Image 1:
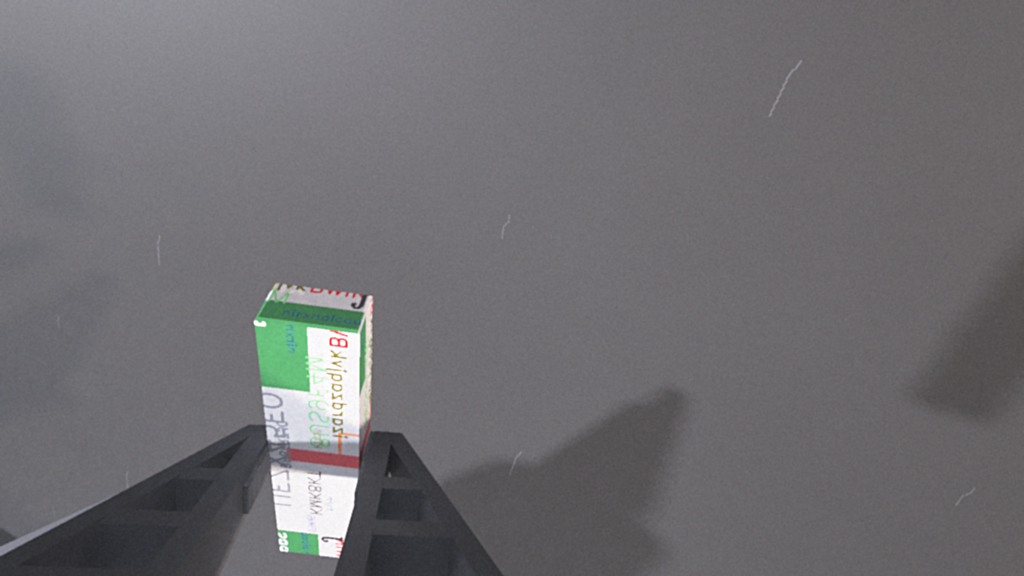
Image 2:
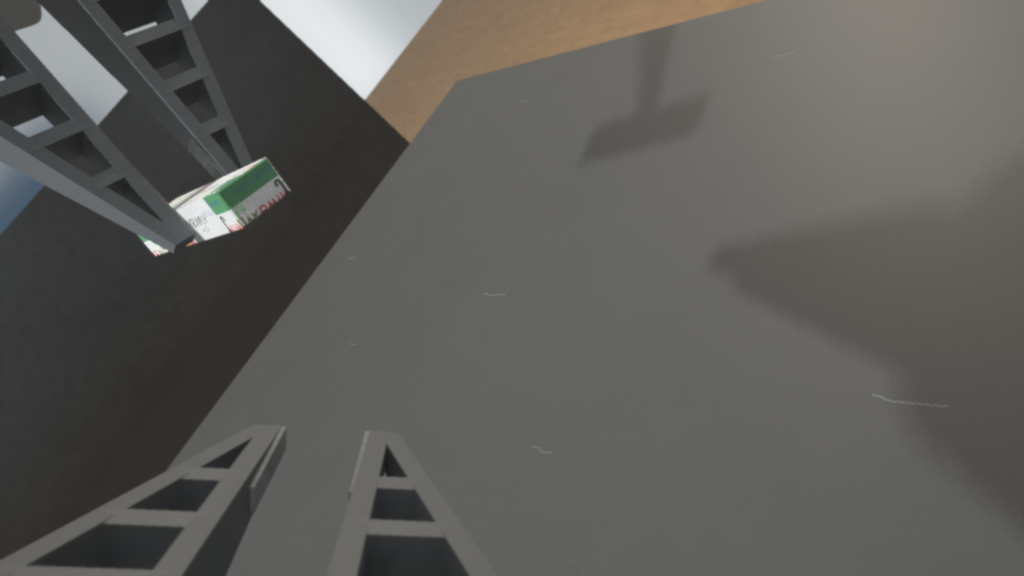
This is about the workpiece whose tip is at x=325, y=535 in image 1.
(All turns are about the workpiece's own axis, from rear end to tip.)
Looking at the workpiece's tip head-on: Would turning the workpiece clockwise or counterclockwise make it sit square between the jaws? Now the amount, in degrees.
5 degrees clockwise
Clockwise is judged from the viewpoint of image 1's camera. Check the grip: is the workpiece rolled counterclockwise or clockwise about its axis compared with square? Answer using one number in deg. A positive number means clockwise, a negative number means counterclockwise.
5
